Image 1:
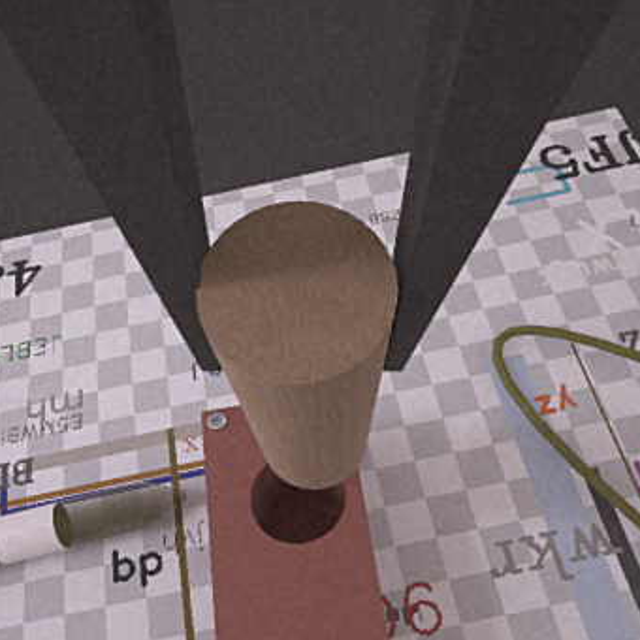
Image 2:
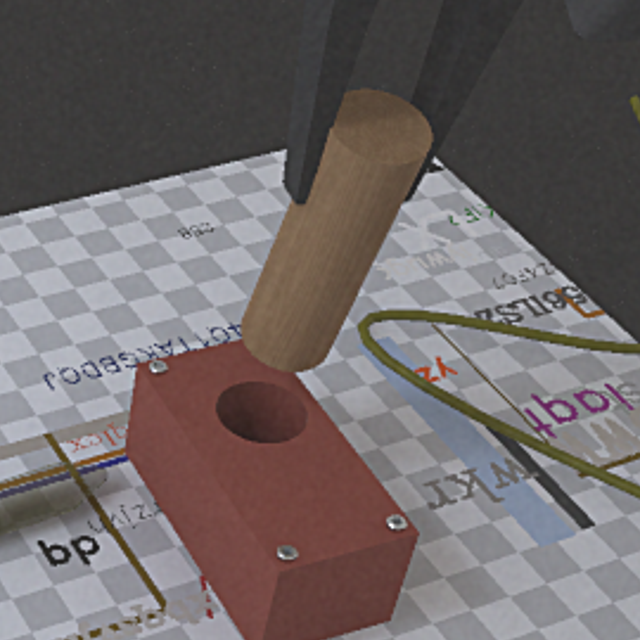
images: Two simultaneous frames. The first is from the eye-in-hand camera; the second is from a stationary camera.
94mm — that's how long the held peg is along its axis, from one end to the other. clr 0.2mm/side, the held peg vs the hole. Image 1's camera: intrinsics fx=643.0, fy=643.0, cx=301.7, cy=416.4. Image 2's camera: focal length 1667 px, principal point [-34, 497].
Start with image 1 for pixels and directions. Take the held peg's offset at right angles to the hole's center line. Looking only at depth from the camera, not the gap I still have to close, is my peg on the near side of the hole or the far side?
It's on the far side.
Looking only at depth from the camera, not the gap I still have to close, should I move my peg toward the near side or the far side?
Toward the near side.
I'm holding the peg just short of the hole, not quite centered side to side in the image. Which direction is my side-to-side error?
Rightward.
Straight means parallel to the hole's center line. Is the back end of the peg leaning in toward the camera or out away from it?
toward
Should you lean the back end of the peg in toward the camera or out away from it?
away
